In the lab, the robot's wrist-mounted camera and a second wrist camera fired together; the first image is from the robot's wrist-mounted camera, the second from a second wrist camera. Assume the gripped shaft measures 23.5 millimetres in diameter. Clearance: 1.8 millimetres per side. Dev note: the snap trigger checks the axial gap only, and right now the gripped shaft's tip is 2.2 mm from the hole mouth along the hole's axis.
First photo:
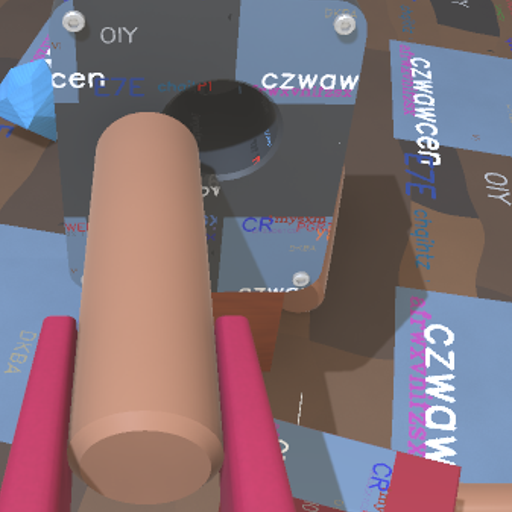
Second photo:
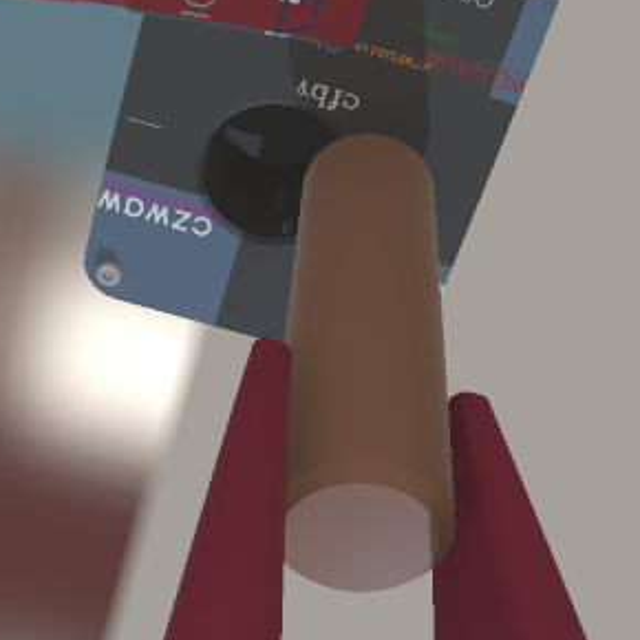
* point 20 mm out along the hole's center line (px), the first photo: (227, 188)
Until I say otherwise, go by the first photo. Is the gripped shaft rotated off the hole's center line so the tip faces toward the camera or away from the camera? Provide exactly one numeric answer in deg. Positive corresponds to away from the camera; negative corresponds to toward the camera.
5
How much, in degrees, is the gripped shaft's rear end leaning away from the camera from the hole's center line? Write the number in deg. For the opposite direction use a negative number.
-5
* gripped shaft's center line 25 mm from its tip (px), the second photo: (366, 261)
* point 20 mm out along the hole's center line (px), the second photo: (267, 223)
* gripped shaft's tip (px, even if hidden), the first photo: (147, 151)
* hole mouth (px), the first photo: (220, 132)
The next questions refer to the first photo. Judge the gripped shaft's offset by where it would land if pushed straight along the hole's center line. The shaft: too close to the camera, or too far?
Too far
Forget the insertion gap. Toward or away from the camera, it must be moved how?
Toward the camera
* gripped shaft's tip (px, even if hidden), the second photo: (368, 186)
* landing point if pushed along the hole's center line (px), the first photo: (147, 146)
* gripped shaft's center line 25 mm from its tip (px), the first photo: (146, 217)
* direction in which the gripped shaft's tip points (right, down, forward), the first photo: [0.00, -0.58, 0.81]
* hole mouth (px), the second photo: (274, 175)
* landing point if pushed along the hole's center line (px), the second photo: (368, 181)
